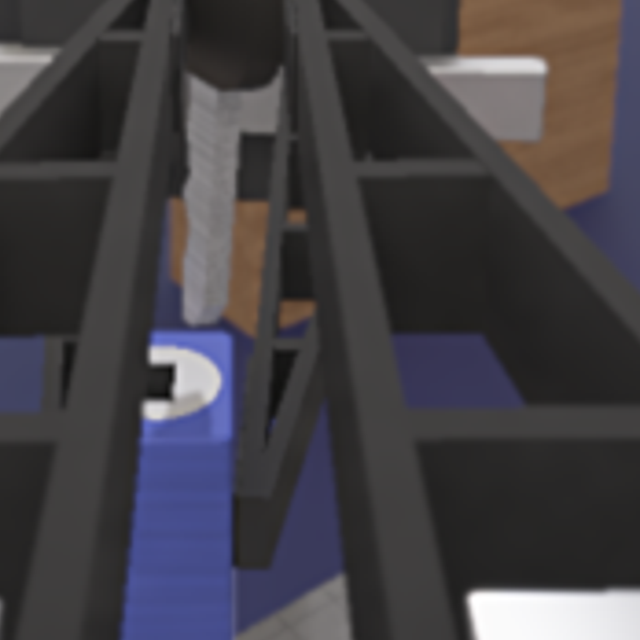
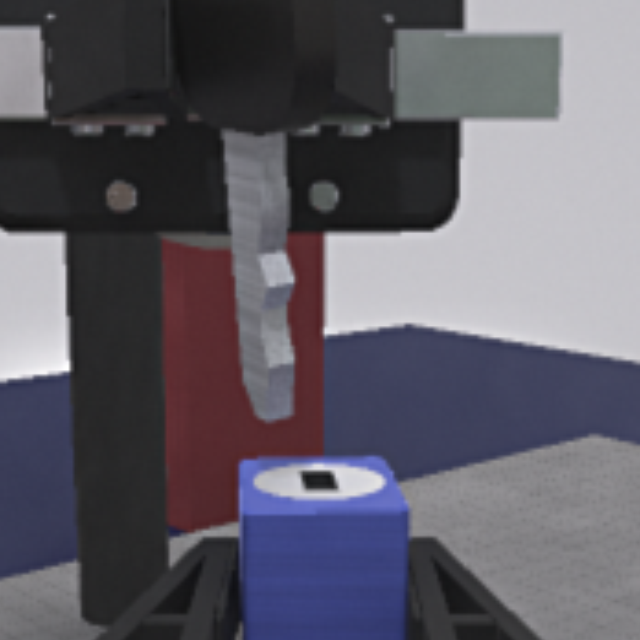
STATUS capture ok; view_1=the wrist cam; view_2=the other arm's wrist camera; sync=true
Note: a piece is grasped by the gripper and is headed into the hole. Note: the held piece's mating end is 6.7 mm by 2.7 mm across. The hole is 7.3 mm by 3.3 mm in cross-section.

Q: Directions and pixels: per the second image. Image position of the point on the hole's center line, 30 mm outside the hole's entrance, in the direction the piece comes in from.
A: (319,159)
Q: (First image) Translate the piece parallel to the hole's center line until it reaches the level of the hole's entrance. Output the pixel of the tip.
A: (200,375)
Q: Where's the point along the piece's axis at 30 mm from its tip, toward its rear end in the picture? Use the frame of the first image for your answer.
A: (217,41)
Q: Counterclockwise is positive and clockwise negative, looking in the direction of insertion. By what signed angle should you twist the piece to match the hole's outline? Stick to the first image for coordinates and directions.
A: -26°
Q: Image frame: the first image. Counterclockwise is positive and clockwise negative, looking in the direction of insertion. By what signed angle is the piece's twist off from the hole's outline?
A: +26°
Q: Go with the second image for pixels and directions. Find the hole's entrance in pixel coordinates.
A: (318,481)
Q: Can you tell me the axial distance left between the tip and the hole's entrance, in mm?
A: 6.7 mm
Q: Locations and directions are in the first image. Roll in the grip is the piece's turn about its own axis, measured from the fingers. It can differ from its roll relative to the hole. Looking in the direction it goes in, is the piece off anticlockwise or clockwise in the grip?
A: anticlockwise
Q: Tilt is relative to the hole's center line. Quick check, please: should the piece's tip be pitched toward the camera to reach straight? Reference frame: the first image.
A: No
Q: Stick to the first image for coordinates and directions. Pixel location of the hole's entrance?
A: (160,381)
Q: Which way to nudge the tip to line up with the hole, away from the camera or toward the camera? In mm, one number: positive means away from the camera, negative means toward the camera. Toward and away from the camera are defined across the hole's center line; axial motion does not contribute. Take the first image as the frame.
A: -0.9
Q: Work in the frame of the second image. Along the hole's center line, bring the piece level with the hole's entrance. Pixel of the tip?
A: (275,485)
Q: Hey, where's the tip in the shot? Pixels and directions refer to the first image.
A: (200,319)
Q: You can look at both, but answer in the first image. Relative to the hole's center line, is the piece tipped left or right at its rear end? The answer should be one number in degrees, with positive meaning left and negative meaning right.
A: -4
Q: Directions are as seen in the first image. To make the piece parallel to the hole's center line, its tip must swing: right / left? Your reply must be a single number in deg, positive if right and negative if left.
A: 4
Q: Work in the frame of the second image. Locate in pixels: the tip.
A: (274,415)
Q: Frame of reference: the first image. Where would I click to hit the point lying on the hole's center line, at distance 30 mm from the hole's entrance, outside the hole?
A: (155,118)
